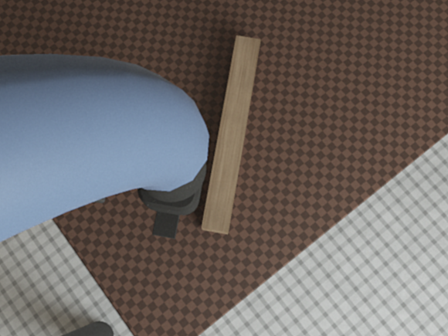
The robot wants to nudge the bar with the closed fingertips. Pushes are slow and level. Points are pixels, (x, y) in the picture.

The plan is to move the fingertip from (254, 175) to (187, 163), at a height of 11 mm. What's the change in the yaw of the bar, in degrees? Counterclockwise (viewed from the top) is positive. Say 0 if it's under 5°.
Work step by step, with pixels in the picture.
In the picture, it goes mostly left.
The center of mass is at (232, 132).
The push's line passes below the center of mass.
Pushing left, below the center of mass, turns it clockwise.
Answer: -32
